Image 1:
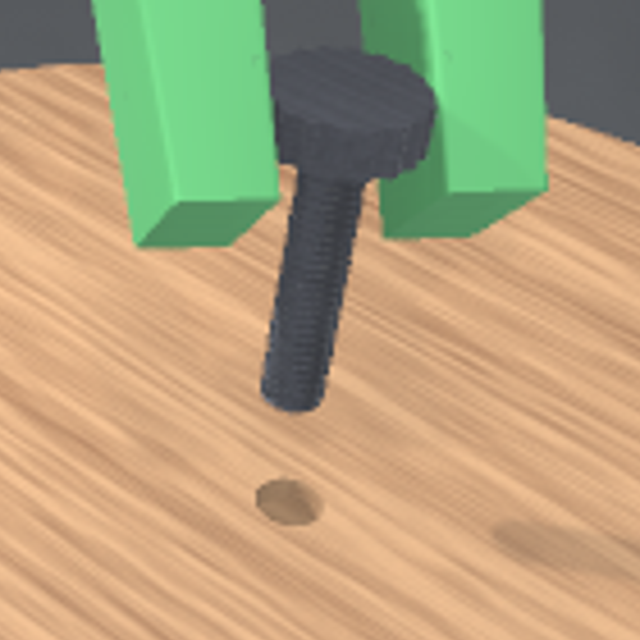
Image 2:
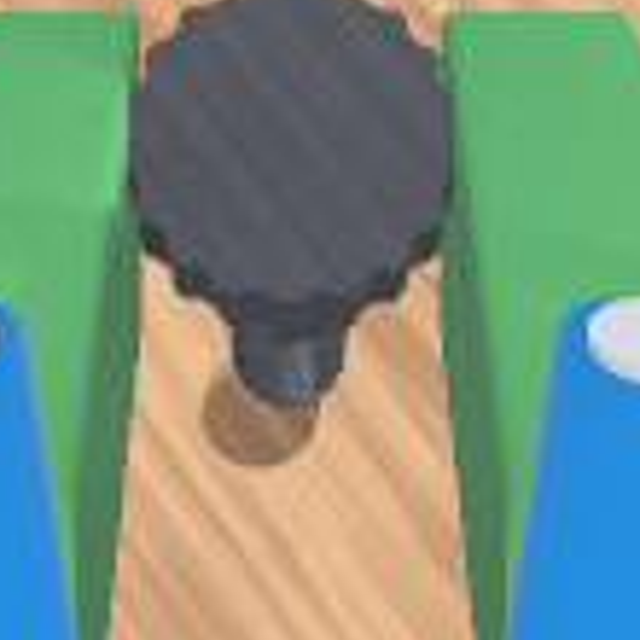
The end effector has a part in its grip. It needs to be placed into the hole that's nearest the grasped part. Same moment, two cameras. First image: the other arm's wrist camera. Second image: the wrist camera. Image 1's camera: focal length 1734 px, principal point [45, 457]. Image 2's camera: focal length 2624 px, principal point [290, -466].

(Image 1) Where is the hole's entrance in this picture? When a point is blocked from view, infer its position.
[289, 502]
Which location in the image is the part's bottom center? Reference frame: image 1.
[291, 394]
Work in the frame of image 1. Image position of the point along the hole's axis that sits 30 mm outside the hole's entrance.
[346, 242]
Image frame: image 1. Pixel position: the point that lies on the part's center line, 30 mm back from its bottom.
[346, 98]
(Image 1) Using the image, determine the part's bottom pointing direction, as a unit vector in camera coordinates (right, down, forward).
[-0.06, 0.77, 0.64]
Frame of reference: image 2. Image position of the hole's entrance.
[259, 407]
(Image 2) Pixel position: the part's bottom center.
[288, 352]
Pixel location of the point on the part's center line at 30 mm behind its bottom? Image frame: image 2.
[291, 141]
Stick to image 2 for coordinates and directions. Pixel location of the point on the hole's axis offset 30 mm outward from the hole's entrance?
[253, 204]
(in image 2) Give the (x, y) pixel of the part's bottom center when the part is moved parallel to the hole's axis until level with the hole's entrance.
[288, 427]
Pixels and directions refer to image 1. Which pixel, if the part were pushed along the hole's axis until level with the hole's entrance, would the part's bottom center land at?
[270, 495]
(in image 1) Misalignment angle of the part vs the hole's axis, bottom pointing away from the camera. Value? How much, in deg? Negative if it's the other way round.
-2
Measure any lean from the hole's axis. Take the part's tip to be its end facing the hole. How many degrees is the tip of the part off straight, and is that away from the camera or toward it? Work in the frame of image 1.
2°, toward the camera
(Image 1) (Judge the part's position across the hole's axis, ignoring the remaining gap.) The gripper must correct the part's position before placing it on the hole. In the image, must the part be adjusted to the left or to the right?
To the right
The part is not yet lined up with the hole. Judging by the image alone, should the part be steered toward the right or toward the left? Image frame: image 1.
Toward the right
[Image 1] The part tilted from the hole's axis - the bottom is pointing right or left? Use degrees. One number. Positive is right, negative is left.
1
